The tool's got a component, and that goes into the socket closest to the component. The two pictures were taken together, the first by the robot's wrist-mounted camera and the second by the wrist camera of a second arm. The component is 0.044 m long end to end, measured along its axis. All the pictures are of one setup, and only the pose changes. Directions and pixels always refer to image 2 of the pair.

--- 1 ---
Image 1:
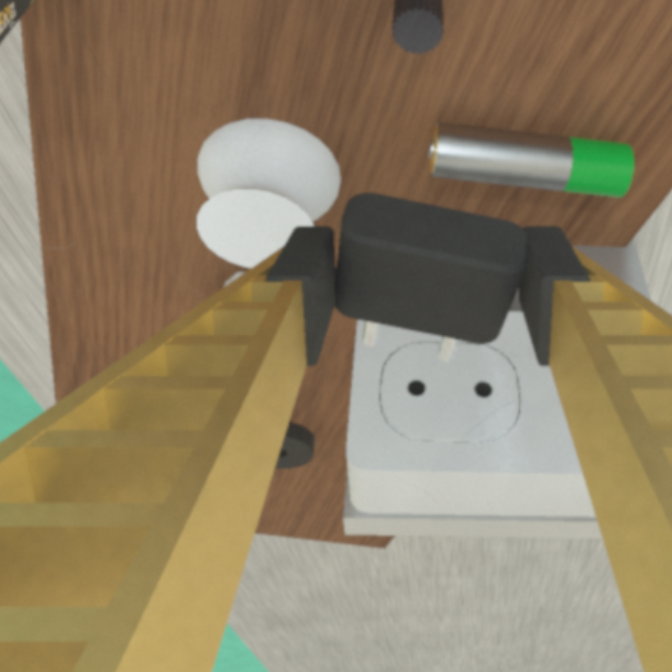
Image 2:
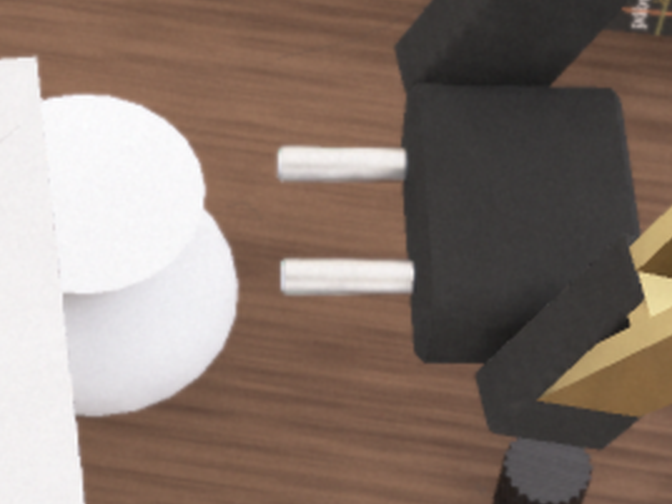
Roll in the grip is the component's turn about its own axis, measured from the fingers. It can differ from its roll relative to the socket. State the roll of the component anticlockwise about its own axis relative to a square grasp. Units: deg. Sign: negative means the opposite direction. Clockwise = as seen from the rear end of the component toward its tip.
-7
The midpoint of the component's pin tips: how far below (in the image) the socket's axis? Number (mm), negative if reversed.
-13
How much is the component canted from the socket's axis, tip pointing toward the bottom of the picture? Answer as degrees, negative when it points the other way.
-6
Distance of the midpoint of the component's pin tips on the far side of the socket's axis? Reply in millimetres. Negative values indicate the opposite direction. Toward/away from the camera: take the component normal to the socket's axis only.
3
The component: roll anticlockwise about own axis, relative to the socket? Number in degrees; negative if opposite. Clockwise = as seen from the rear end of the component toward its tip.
-7
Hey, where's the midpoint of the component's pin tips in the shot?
(279, 219)
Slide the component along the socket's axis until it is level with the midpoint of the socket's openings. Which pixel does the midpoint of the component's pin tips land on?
(55, 238)
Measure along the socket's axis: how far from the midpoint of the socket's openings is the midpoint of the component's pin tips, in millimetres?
28 mm

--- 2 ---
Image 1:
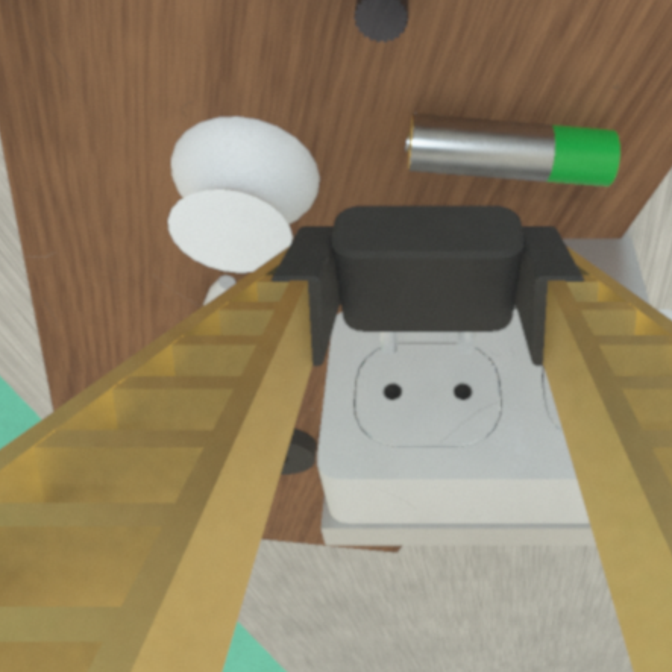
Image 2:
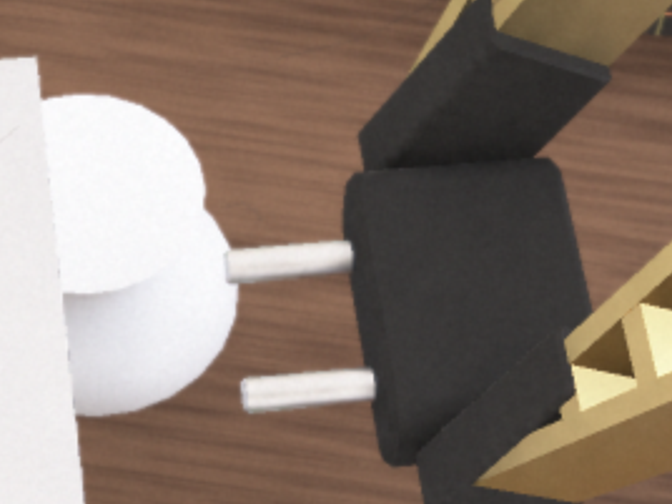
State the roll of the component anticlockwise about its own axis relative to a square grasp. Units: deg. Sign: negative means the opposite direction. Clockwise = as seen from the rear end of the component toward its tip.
0
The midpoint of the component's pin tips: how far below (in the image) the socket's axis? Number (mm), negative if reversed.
0
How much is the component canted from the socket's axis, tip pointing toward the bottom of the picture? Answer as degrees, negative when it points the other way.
0
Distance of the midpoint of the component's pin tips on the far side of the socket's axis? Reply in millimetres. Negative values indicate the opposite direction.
0
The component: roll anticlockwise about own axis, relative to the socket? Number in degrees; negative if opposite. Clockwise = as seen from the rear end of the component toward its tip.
0
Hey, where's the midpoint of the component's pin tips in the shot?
(233, 331)
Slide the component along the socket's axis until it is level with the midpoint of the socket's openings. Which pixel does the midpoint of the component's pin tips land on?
(67, 346)
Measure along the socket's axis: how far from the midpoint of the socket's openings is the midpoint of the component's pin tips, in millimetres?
21 mm

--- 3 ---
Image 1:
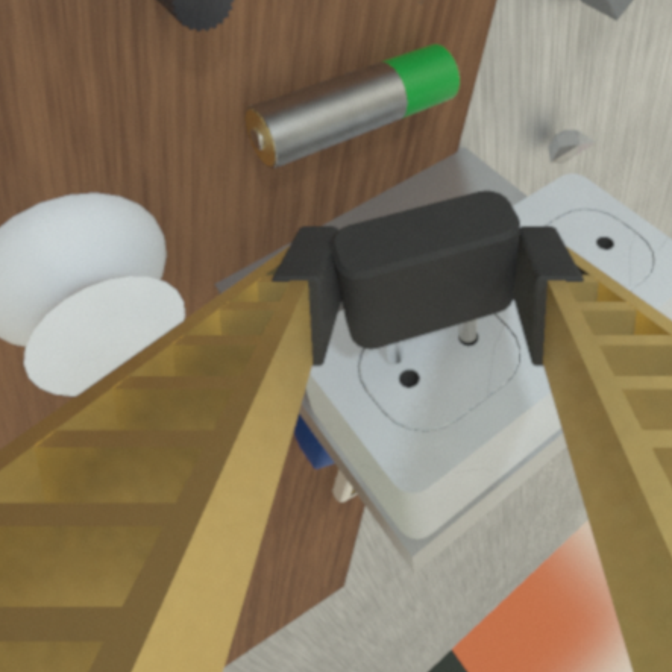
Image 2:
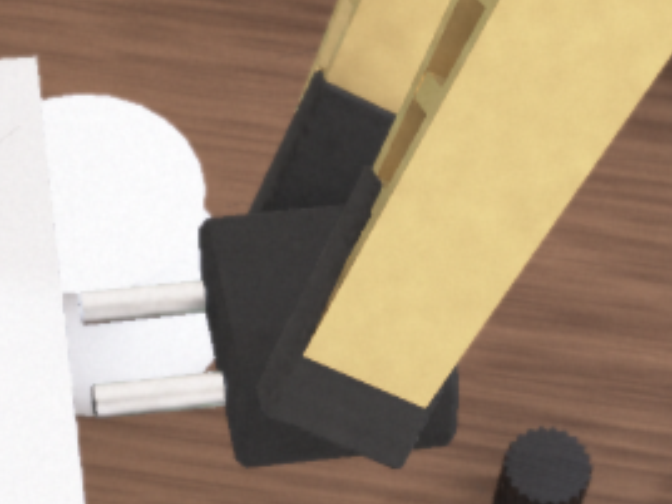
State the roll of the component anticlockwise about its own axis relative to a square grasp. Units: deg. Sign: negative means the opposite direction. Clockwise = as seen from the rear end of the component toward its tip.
18
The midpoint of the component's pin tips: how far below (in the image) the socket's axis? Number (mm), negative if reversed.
1
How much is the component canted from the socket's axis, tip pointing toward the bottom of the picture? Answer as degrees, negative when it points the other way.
1
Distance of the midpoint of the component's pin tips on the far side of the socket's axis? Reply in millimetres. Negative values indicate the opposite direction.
2
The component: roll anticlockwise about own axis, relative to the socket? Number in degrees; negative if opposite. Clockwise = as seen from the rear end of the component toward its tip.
-20
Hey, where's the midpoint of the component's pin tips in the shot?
(85, 354)
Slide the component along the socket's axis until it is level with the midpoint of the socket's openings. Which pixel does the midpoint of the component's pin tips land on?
(68, 355)
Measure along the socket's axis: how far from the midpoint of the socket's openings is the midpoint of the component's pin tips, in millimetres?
2 mm

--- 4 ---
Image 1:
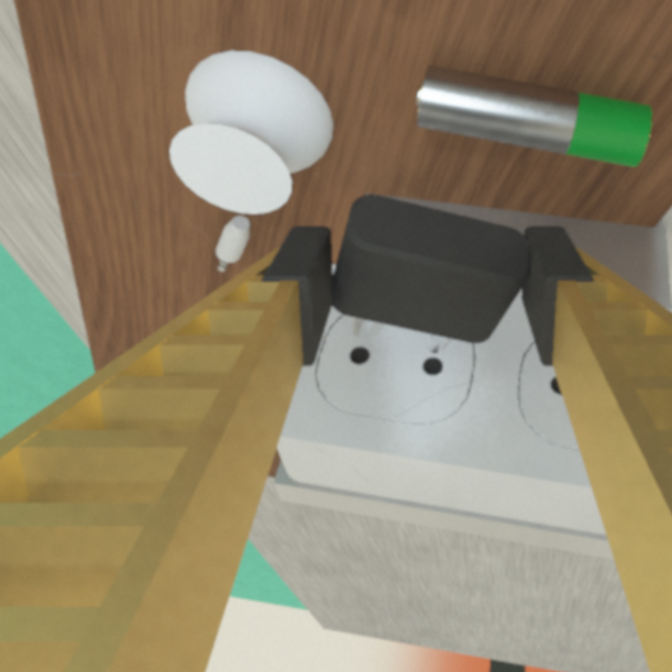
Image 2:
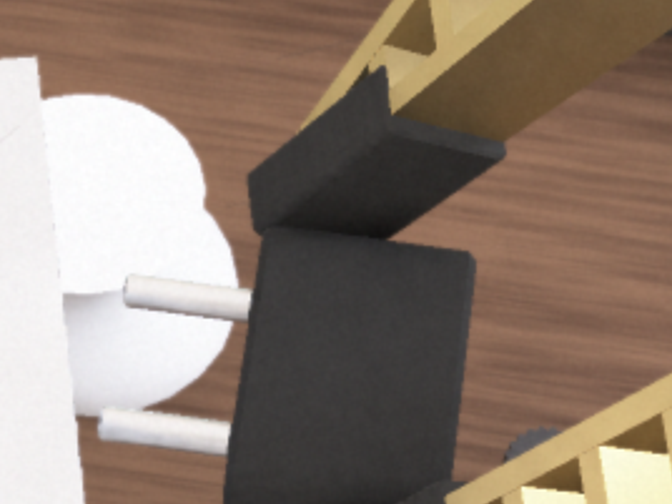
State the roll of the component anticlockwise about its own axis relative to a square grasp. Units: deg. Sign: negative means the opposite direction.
-6
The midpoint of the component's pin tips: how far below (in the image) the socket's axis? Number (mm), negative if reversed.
2
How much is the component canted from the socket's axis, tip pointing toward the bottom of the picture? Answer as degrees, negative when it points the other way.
-13
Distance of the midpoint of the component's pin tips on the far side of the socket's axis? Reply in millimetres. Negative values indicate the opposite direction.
3
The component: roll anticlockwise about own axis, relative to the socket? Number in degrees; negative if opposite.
4
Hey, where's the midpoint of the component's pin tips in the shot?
(112, 355)
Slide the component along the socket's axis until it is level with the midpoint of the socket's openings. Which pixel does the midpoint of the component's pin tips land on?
(68, 359)
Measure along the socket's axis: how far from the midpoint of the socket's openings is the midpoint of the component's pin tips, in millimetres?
6 mm
